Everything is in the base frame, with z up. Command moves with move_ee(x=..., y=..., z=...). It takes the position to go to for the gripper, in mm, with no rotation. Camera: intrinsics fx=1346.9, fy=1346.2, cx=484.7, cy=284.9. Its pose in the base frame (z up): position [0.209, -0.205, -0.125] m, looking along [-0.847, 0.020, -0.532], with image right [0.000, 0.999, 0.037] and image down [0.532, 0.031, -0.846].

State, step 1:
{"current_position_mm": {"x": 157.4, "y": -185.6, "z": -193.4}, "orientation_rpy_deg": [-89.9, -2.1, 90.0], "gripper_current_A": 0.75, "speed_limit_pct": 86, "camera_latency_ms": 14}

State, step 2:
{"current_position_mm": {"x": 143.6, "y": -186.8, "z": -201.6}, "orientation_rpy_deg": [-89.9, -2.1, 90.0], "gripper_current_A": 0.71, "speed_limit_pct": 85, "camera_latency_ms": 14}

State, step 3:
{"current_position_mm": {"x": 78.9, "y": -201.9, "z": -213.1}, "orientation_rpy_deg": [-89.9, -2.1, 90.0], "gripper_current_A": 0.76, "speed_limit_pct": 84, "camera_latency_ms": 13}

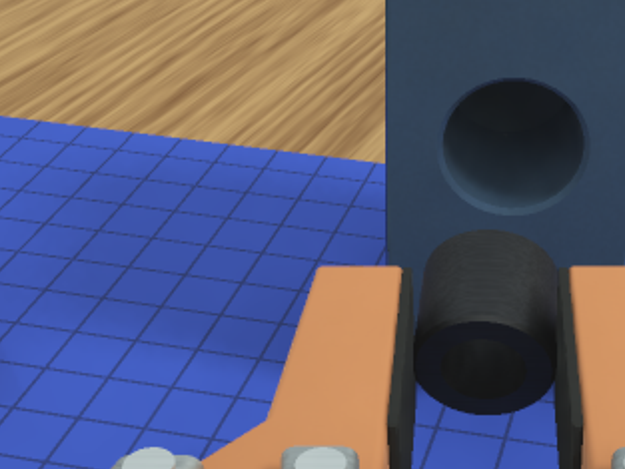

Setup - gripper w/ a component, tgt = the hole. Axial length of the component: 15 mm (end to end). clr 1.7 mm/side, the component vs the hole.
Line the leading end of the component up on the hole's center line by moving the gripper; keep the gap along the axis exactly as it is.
move_ee(x=78.9, y=-198.7, z=-210.6)
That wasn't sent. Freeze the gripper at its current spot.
move_ee(x=78.9, y=-201.9, z=-213.1)
